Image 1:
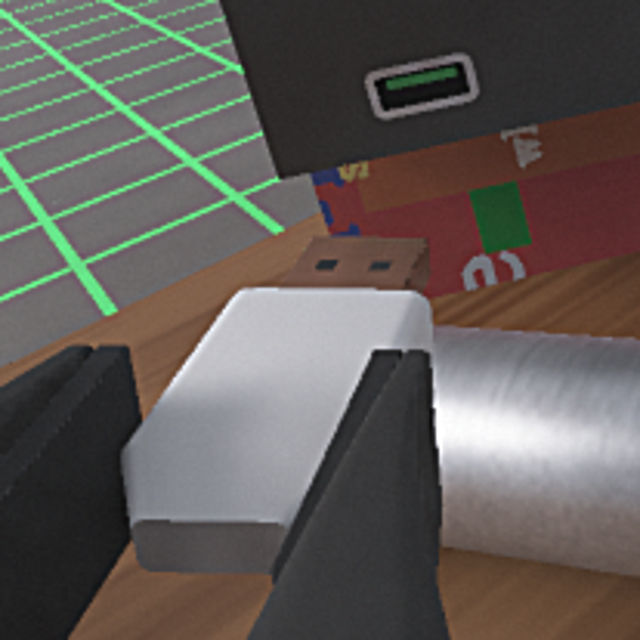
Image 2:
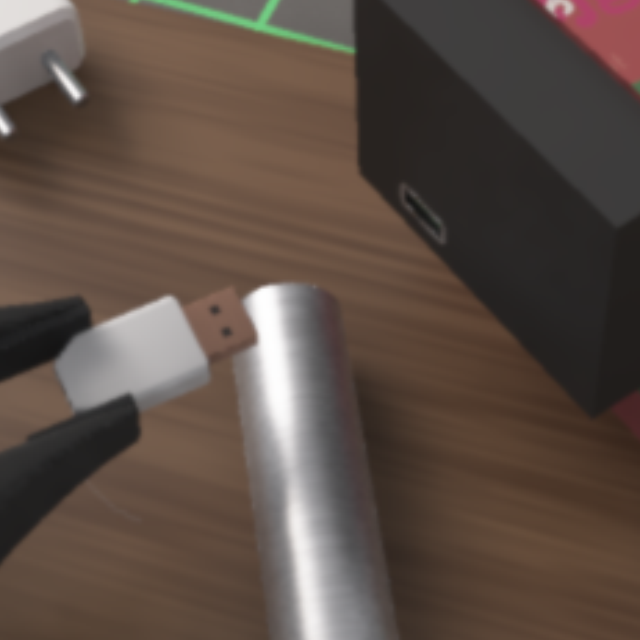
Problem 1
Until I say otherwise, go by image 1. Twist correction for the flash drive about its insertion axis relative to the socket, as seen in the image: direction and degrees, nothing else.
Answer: counterclockwise 10°
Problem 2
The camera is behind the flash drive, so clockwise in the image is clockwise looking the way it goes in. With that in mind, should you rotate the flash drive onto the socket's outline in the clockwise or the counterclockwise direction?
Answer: Rotate it in the counterclockwise direction.
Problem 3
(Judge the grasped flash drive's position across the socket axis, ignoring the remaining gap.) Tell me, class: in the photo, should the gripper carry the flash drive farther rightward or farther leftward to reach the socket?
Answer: It should carry it farther rightward.
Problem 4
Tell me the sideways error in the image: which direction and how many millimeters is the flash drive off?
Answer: Left, 0.7 mm
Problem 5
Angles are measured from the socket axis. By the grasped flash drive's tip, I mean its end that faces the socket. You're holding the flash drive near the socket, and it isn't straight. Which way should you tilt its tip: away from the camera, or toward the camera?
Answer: away
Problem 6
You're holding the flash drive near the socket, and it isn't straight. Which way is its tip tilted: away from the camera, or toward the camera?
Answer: toward
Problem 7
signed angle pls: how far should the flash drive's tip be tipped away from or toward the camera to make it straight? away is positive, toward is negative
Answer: +4°
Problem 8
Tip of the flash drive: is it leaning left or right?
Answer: Right.
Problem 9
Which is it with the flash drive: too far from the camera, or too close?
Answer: Too far from the camera, 3.0 mm.
